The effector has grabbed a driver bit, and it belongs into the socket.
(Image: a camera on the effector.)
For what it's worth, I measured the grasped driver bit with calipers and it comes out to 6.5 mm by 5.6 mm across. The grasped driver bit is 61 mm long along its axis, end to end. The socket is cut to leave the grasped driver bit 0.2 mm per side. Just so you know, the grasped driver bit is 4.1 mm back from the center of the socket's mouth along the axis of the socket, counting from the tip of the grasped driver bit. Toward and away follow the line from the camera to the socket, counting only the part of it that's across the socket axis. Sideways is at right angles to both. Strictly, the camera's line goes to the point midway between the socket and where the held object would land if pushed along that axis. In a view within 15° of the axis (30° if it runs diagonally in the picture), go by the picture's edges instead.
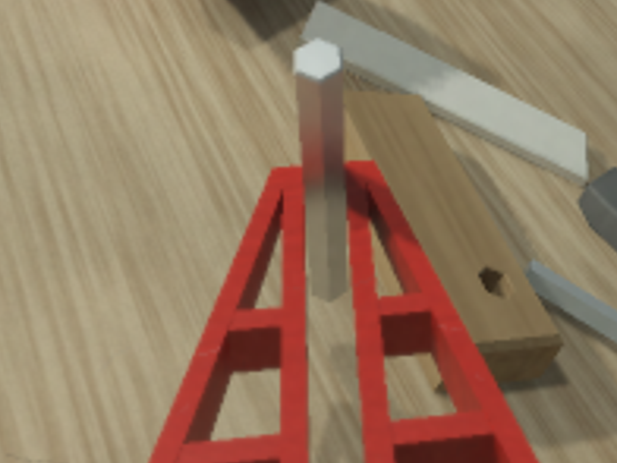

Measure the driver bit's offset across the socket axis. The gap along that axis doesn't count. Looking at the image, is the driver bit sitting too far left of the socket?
Yes

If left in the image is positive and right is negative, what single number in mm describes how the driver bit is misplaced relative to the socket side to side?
+23.3 mm

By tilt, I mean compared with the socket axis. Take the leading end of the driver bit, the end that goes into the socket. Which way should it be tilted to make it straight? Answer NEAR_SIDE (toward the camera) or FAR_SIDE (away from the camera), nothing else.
NEAR_SIDE

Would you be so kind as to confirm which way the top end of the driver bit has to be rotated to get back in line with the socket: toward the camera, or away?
Away

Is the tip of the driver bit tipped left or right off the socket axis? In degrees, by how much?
Right, 11°

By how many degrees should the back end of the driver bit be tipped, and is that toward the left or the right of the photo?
11°, toward the right.

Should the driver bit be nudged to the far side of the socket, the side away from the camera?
Yes

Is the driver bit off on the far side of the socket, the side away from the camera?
No

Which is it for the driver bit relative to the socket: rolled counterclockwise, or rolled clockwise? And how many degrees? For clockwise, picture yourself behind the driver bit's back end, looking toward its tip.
Hard to tell from this view: probably between 28° clockwise and 4° counterclockwise. I'd look again from closer, or from another side.
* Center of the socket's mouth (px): [496, 281]
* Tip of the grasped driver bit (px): [328, 283]
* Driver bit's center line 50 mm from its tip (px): [320, 111]
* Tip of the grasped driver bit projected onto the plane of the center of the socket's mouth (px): [318, 301]
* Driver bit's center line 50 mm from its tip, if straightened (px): [472, 39]
